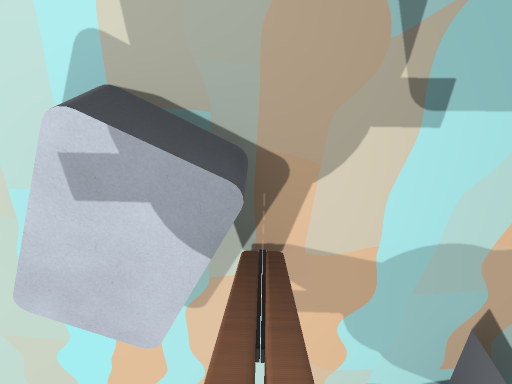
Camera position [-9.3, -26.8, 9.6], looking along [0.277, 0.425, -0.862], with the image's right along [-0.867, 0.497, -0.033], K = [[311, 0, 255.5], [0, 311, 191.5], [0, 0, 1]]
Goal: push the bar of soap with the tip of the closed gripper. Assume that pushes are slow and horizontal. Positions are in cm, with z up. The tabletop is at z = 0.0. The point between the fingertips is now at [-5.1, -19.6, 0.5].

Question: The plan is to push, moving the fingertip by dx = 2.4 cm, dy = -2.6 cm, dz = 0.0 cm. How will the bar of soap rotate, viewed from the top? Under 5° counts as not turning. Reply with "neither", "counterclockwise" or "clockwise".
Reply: neither

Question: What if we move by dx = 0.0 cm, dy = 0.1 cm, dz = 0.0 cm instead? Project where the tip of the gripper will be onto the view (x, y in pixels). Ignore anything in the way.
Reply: [263, 259]
